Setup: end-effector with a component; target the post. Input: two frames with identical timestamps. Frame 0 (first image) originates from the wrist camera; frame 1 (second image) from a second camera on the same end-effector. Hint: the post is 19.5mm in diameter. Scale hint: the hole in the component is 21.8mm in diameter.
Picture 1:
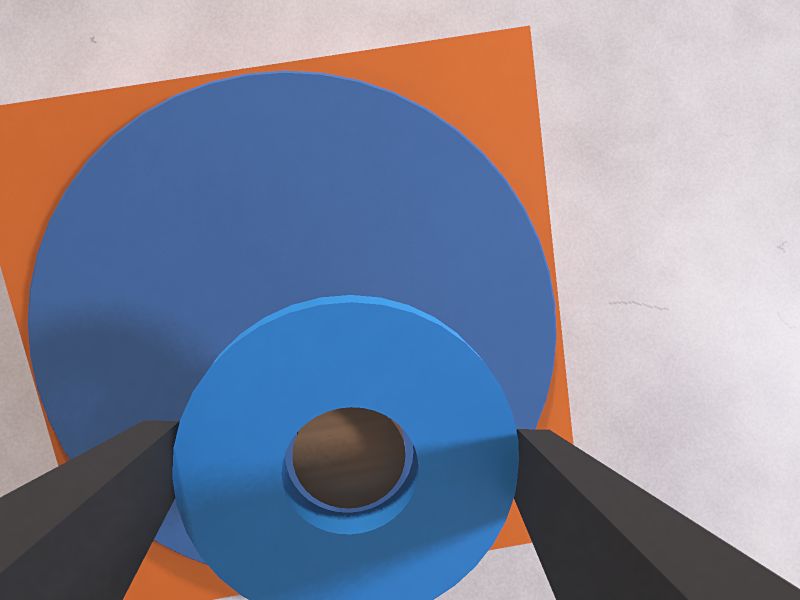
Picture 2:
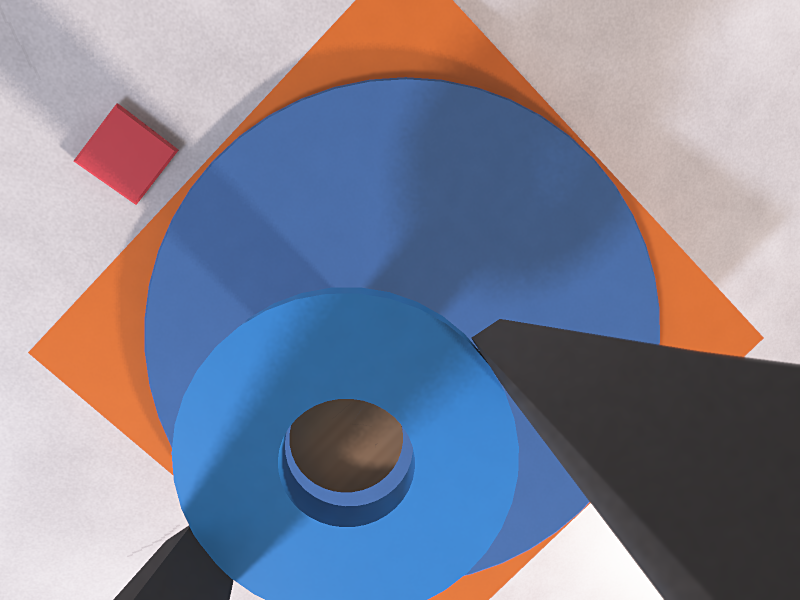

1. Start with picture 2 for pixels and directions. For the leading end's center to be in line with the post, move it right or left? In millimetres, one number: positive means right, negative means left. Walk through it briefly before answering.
Leading end at (349, 447), post at (346, 439)
Gap along the axis ≈ 1.2 mm
Pushed straight on, it lands at (349, 444)
Its miss has a component of 3.4 px right
Scale that way ≈ 5.83 px/mm
Offset = 3.4 / 5.83 = 0.6 mm
Answer: -0.6

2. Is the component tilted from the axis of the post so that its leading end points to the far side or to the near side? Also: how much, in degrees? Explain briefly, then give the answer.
Leading end at (349, 447)
10 mm back along its center line: (345, 473)
If it were straight, that would be at (347, 471)
The difference has a component of 1.7 px to the far side
At about 6.17 px/mm, that's 1.7 / 6.17 = 0.3 mm
Its back end leans asin(0.3 / 10) = 2° that way, so its leading end points to the near side
Answer: 2 deg to the near side

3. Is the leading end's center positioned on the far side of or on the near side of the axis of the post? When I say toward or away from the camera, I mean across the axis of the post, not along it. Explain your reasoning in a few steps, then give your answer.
Picture 2: leading end at (349, 447), post at (346, 439)
Picture 1: leading end at (350, 453), post at (349, 456)
Let g be the gap along the axis, d the offset away from picture 2's camera, and s the offset to the right in picture 2
s ≈ 0.6 mm
In picture 2 it looks 1.3 mm out along the axis: 0.36 g + 0.93 d - 0.01 s = 1.3
In picture 1 it looks -0.5 mm out along the axis: 0.42 g - 0.7 d - 0.57 s = -0.5
Solving: g = 1.2 mm, d = 0.9 mm
Answer: Far side
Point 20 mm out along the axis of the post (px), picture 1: (346, 518)
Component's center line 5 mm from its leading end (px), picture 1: (350, 467)
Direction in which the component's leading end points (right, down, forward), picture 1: [-0.10, -0.19, 0.98]
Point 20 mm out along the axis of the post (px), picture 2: (341, 492)
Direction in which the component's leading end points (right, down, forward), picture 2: [-0.02, -0.17, 0.98]
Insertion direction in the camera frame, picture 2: [-0.05, -0.15, 0.99]
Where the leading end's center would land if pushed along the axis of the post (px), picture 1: (350, 450)

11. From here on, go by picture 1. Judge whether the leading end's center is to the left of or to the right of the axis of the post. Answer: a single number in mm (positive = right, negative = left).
+0.1
